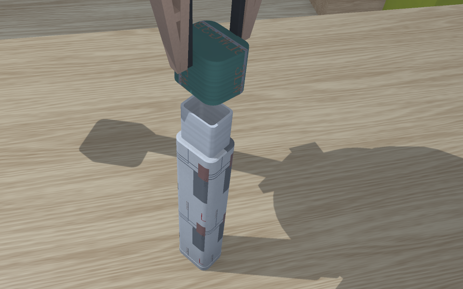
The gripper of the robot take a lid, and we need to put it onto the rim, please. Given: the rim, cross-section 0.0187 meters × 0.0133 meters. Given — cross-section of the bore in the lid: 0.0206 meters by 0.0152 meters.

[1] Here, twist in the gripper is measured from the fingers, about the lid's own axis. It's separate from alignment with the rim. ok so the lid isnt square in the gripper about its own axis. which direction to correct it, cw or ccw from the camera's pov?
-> cw
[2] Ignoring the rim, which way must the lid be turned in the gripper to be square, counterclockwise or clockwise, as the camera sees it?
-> It must be turned clockwise in the gripper.
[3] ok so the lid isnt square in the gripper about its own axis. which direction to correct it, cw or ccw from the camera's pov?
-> cw
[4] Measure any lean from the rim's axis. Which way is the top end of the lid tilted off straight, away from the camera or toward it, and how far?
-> Away from the camera, 6 degrees
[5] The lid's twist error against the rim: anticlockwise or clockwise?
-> The twist error is clockwise.
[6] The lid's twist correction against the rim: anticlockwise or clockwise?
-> The twist correction is anticlockwise.
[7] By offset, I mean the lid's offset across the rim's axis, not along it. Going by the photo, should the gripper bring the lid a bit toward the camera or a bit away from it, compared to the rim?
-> A bit toward the camera, 1.8 mm.
